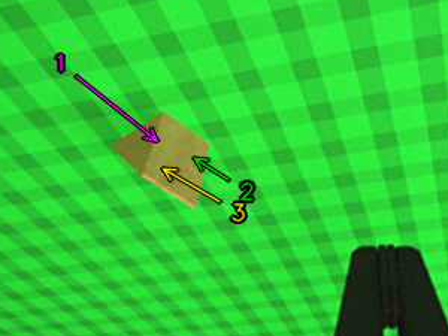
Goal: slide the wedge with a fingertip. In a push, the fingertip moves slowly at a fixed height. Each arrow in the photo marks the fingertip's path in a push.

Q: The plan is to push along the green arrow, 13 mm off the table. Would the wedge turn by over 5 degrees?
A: Yes

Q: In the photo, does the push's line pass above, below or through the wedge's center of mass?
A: Above it

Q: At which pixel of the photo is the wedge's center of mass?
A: [163, 160]

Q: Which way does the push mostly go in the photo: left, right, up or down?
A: left
